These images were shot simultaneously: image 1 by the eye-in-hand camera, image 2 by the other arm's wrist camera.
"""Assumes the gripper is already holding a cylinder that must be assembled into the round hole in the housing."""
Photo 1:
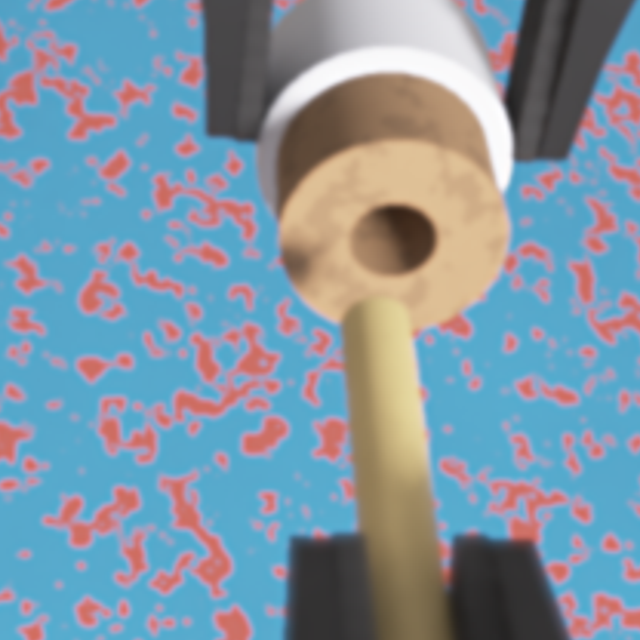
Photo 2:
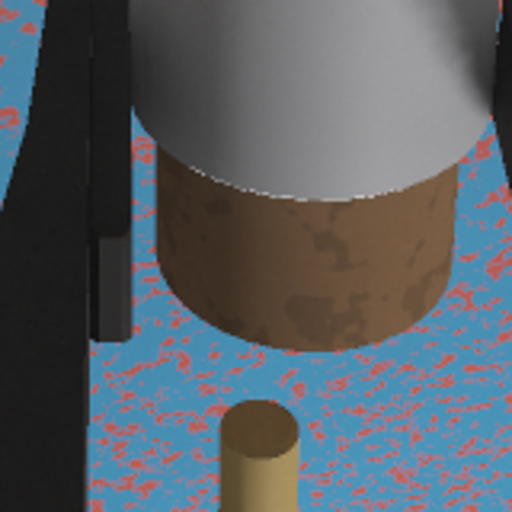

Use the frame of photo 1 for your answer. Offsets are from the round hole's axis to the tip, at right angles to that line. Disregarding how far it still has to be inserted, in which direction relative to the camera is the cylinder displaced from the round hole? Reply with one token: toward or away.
toward

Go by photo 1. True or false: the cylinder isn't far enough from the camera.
True
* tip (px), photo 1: (374, 321)
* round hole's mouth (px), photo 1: (393, 240)
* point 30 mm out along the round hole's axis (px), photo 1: (430, 517)
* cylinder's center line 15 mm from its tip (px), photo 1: (390, 466)
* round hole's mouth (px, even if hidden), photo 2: (302, 246)
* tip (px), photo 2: (259, 423)
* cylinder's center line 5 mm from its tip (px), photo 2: (258, 488)
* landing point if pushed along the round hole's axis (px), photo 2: (263, 260)
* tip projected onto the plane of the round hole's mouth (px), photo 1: (363, 225)
